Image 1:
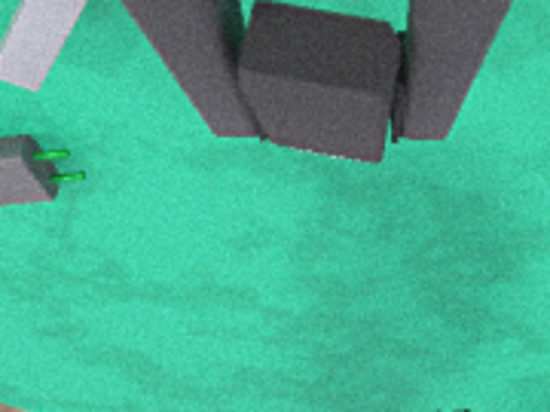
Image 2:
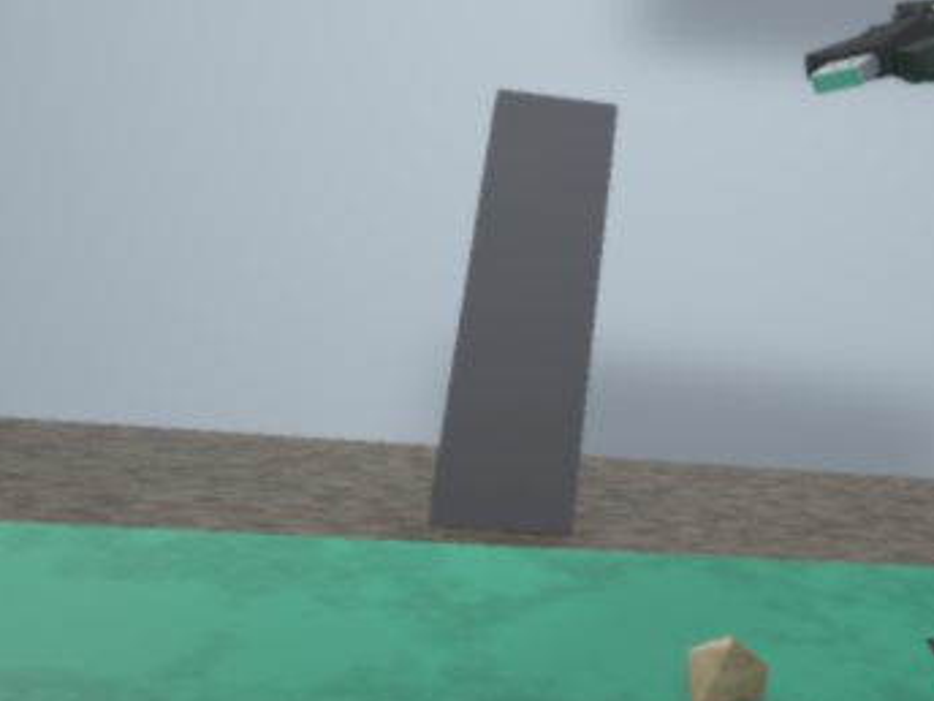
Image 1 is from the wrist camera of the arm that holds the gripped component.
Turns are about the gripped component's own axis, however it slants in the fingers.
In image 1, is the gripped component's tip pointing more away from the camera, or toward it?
away
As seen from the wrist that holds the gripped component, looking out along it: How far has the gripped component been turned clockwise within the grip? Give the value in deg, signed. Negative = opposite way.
10
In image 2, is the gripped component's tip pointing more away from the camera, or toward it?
toward
